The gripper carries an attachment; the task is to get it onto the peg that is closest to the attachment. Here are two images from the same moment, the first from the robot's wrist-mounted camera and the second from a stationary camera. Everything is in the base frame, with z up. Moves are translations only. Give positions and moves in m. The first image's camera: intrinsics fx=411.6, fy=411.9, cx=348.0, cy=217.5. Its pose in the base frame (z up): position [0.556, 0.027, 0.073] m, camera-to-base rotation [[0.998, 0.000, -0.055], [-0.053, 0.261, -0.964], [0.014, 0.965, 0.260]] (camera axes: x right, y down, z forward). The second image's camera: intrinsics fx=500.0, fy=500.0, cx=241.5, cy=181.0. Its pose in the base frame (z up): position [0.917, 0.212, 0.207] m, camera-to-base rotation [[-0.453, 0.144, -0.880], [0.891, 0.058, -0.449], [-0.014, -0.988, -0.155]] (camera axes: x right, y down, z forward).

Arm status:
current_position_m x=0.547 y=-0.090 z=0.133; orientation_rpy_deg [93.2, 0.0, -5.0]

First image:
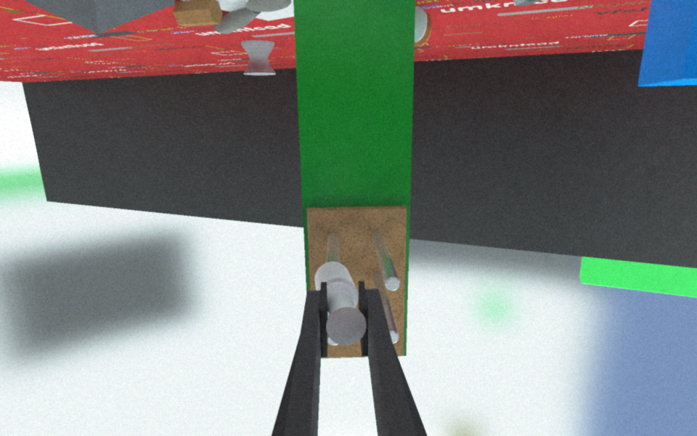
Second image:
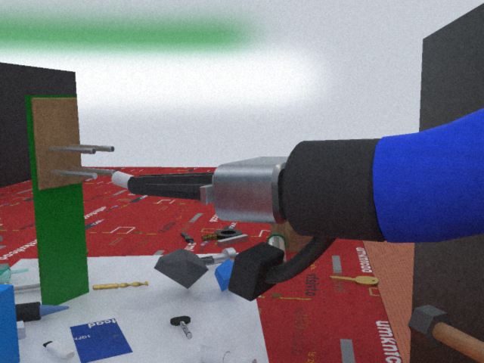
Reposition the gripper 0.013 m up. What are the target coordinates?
x=0.547 y=-0.090 z=0.146

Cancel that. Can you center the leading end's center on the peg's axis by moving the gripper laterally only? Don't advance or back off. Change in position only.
x=0.000 y=0.000 z=0.005
